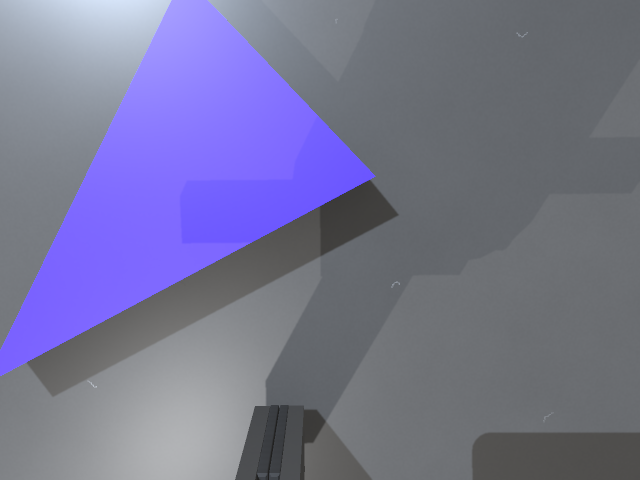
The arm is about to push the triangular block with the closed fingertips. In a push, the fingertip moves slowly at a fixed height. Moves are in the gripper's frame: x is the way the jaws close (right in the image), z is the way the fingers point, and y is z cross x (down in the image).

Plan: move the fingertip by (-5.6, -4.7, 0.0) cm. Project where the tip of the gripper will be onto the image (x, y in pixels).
(49, 262)

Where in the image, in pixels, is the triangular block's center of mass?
(186, 186)

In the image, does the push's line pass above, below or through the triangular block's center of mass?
Below it

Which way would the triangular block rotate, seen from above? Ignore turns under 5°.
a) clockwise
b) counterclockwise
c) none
a

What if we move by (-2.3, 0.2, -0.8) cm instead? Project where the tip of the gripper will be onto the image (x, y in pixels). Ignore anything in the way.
(185, 463)

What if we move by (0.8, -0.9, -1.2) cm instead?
(310, 428)

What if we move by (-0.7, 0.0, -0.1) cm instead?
(252, 438)

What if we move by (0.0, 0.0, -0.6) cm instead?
(278, 449)
